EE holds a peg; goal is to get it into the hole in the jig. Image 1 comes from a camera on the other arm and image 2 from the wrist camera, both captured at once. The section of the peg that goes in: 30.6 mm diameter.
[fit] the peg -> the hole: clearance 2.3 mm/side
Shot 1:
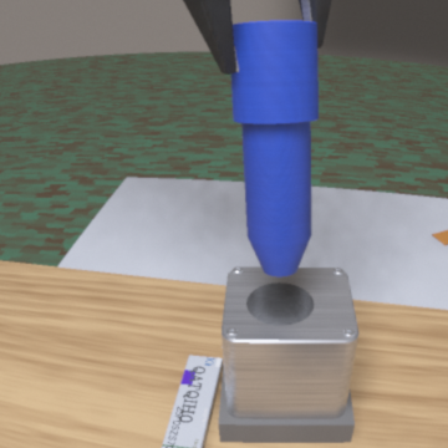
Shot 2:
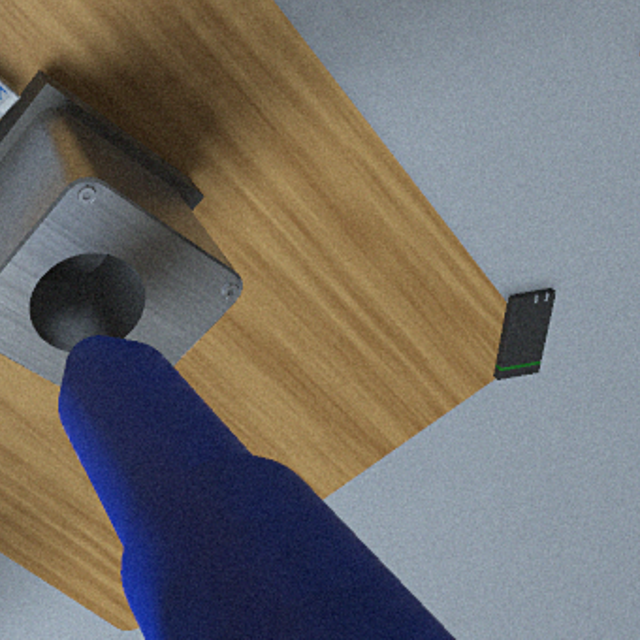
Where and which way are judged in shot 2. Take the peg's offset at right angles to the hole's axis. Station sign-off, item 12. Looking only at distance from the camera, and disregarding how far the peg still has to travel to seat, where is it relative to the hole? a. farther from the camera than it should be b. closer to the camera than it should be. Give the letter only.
a
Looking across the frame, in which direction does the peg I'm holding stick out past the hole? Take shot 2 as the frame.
To the left.
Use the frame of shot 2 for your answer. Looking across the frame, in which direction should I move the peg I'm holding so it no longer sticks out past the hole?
To the right.
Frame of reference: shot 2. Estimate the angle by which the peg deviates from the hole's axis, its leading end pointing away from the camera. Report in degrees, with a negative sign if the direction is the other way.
+9
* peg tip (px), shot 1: (280, 269)
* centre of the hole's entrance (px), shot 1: (280, 303)
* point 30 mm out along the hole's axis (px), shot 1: (281, 255)
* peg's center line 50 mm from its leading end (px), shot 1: (277, 168)
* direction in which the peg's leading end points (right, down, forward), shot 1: [0.04, 0.90, 0.43]
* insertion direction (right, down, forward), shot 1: [0.00, 0.79, 0.61]
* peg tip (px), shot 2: (95, 364)
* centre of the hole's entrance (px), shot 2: (87, 304)
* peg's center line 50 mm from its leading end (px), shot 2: (169, 473)
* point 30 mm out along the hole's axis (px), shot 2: (111, 368)
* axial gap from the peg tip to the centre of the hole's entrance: 24.3 mm
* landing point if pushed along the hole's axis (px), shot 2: (77, 313)
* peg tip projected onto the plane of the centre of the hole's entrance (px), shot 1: (279, 308)
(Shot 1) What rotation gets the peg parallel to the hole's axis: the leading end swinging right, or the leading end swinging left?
left
